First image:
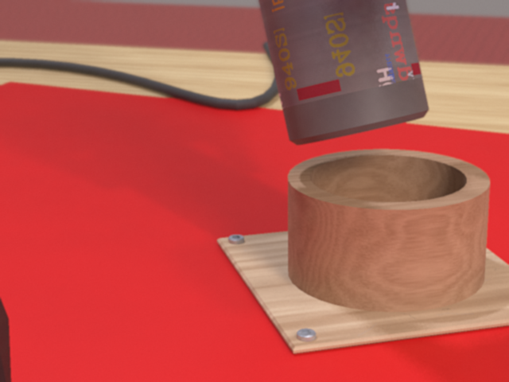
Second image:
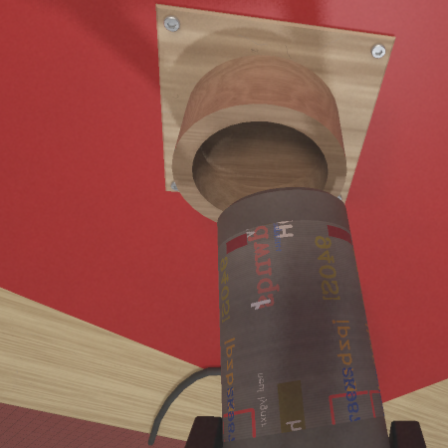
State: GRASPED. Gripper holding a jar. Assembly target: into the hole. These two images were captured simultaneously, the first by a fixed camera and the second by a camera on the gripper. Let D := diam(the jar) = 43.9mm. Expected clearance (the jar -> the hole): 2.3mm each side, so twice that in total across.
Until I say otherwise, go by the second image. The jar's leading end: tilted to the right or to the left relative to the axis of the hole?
Left

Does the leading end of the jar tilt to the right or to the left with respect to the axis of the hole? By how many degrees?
Left, 6 degrees
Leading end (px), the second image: (282, 213)
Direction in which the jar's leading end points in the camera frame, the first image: [0.22, 0.97, 0.05]
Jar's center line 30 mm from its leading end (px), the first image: (339, 35)
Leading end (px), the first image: (360, 131)

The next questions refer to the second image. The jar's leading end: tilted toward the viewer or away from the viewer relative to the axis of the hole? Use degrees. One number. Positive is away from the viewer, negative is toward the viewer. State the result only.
-18

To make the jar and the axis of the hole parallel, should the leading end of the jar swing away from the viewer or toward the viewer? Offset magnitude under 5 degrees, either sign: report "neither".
Away
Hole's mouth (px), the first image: (387, 177)
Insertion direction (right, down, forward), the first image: [0.01, 0.95, 0.31]
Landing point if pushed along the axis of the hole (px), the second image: (282, 184)
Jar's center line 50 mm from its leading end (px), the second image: (299, 373)
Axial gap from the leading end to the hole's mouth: 14 mm
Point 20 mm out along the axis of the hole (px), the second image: (258, 217)
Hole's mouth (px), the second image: (261, 175)
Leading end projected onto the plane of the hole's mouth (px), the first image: (359, 176)
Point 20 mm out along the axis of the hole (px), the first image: (389, 114)

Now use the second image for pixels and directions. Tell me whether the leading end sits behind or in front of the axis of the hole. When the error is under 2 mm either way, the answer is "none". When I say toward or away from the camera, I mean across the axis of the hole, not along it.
Behind

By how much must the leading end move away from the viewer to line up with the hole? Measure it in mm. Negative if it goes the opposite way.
-4
